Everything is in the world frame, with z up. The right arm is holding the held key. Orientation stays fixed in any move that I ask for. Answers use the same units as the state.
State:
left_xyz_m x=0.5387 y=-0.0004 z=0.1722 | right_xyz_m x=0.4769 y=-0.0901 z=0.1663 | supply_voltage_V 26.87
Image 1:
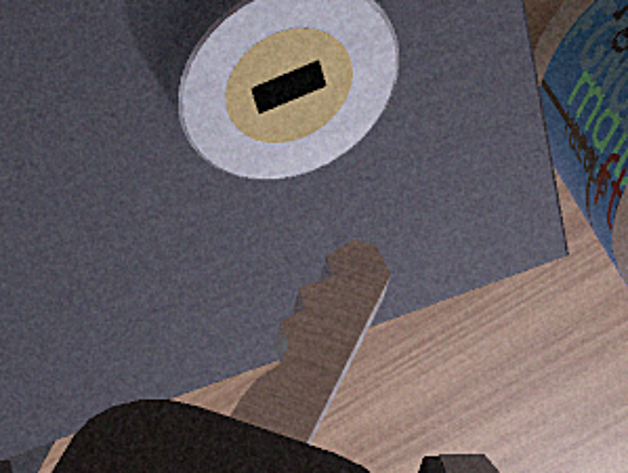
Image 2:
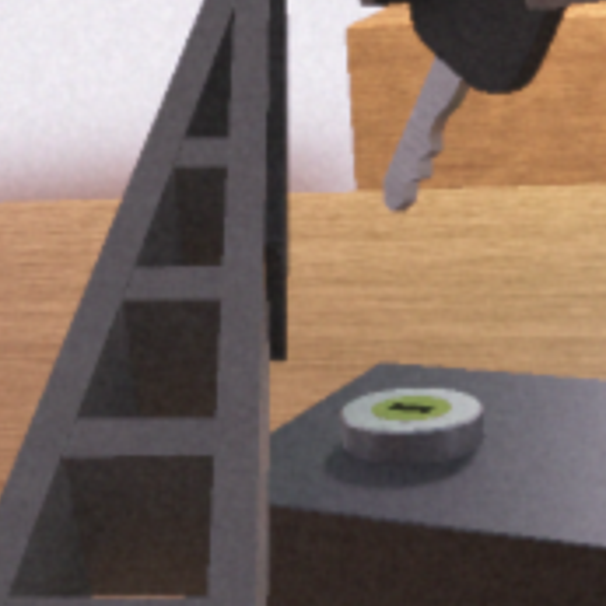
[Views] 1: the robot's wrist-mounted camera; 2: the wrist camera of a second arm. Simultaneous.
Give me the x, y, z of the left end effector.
x=0.5387 y=-0.0004 z=0.1722
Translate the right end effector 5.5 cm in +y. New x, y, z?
x=0.4769 y=-0.0351 z=0.1663
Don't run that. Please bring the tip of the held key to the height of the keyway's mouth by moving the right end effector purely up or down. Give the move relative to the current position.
x=0.0000 y=0.0000 z=-0.0306
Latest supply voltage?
26.87 V
